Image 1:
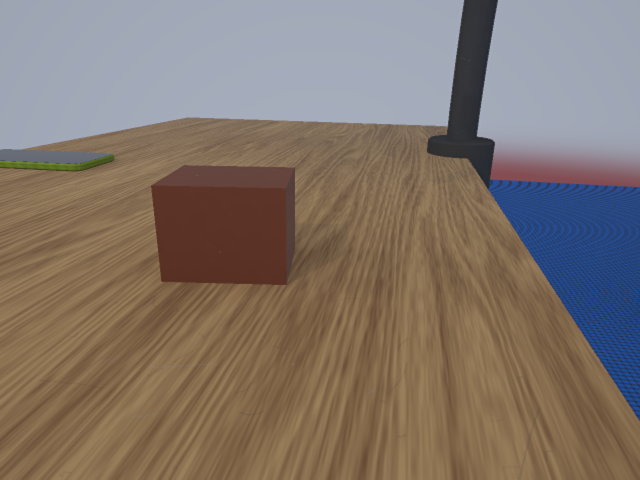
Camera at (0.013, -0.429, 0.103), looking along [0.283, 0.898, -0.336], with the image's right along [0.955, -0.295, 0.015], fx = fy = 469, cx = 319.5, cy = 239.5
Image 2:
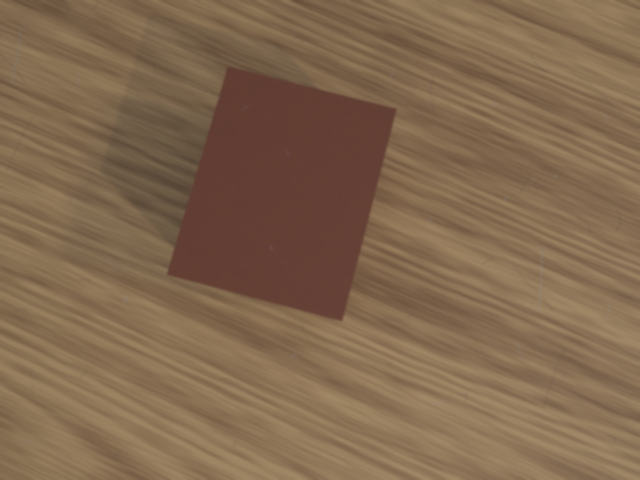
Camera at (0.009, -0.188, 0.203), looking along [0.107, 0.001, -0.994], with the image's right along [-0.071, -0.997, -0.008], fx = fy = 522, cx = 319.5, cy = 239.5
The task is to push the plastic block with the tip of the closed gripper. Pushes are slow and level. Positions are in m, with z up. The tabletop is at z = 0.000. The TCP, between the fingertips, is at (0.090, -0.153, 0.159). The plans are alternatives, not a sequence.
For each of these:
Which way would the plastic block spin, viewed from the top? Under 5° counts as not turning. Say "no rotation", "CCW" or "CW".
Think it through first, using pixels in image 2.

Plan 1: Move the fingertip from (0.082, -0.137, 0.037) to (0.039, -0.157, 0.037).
Center of mass: (289, 205)
Path: (153, 85) to (221, 209)
Looking along the push, its line passes 0.020 m right of the center of mass.
Pushing on the right turns it counterclockwise.
Answer: CCW

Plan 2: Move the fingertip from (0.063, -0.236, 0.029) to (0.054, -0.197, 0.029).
Center of mass: (289, 205)
Path: (451, 126) to (340, 160)
Looking along the push, its line passes 0.009 m right of the center of mass.
Pushing on the right turns it counterclockwise.
Answer: CCW

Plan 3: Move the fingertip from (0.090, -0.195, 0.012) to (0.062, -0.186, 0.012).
Center of mass: (289, 205)
Path: (325, 80) to (306, 152)
Looking along the push, its line passes 0.001 m right of the center of mass.
That leaves almost no lever to turn it.
Answer: no rotation
